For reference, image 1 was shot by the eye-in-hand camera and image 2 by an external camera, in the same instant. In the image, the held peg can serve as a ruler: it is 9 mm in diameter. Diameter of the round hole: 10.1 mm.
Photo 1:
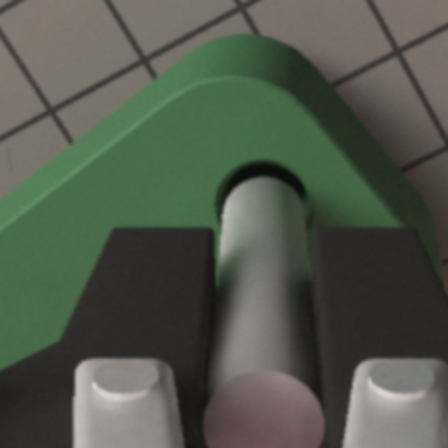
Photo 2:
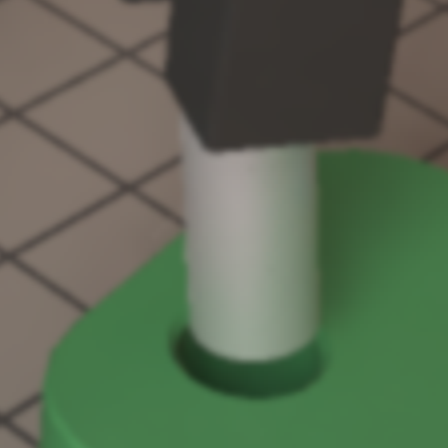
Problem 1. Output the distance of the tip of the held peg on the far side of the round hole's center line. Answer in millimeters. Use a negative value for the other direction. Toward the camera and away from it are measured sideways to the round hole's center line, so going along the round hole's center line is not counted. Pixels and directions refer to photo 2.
0
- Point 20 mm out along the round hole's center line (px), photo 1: (250, 286)
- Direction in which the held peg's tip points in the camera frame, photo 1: [0.00, -0.28, 0.96]
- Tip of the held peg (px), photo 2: (255, 319)
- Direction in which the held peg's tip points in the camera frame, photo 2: [0.05, 0.86, 0.51]
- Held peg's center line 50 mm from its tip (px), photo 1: (263, 425)
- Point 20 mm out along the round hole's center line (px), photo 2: (274, 110)
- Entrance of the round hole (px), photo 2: (249, 344)
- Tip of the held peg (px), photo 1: (263, 216)
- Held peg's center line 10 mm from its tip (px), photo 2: (250, 200)
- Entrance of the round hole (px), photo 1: (264, 206)
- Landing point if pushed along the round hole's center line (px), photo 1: (265, 208)
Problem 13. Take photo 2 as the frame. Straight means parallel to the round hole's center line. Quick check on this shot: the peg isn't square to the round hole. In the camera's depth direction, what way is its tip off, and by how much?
Toward the camera, 2°
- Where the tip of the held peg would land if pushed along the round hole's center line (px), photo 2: (252, 343)
